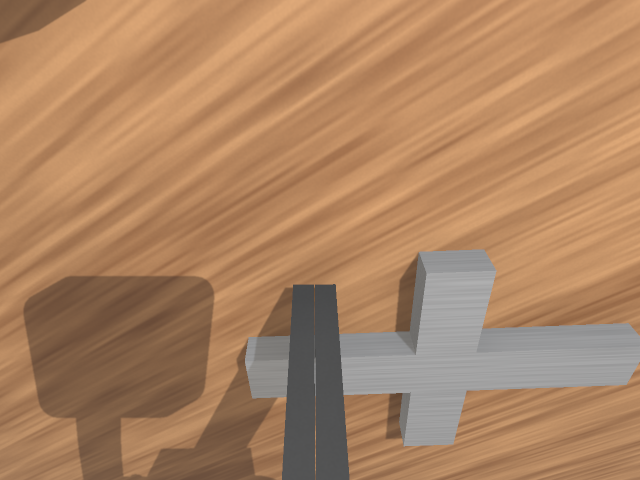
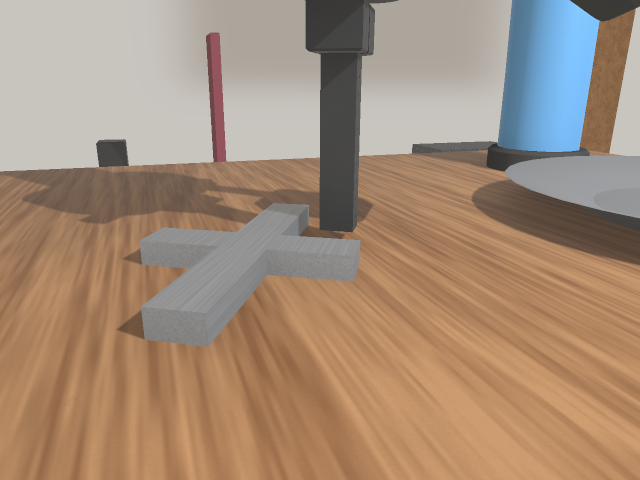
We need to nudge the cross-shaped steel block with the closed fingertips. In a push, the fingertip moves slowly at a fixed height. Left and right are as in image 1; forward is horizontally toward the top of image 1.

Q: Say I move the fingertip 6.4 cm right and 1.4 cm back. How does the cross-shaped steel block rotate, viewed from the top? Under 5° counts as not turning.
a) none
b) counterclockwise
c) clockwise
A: c

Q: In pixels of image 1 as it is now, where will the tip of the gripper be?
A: [500, 331]

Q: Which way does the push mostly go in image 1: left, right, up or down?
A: right

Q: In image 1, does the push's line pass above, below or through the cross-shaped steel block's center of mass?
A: Above it
